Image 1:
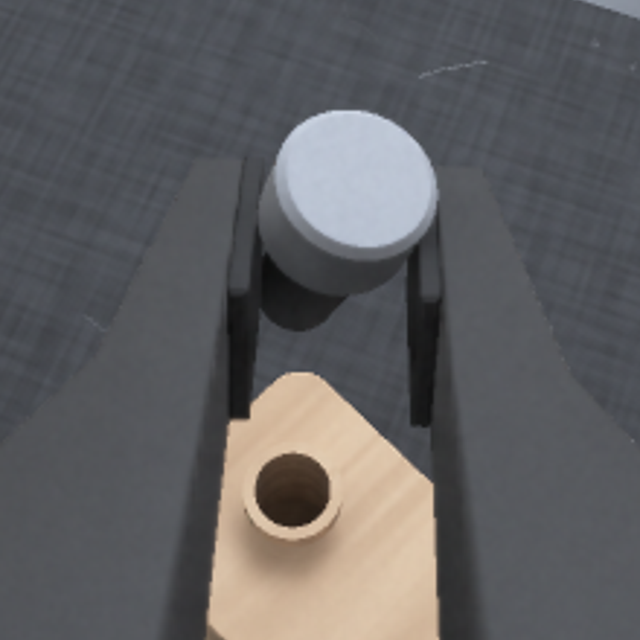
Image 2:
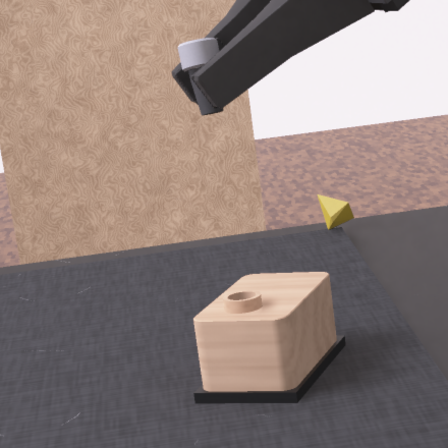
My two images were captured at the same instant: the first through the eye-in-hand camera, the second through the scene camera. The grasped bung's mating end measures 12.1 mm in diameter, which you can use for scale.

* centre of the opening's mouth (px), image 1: x=292, y=489
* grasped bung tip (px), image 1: x=295, y=293
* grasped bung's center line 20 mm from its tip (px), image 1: x=334, y=224
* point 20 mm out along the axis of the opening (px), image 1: x=291, y=455
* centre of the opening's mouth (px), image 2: x=241, y=295
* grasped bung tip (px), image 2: x=212, y=113
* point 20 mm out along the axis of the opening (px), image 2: x=236, y=252
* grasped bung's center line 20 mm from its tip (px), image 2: x=202, y=66
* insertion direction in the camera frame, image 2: [0.11, 0.96, 0.27]
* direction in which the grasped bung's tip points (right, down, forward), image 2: [0.21, 0.97, 0.08]
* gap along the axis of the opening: 81.5 mm
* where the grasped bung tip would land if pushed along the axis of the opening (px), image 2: x=237, y=296
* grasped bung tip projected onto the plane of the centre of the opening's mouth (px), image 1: x=300, y=480
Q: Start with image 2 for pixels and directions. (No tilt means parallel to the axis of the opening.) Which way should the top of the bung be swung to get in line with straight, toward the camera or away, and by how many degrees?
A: Toward the camera, 12°
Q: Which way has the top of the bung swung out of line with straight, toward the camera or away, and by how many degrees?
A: Away from the camera, 12°
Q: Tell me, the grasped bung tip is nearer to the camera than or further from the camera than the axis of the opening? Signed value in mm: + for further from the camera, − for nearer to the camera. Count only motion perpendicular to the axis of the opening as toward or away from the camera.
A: 0.6
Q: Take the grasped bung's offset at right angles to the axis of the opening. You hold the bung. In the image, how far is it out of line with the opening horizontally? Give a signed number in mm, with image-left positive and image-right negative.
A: +2.1 mm
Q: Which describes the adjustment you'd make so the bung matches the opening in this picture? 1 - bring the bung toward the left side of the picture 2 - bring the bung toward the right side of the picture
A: 2
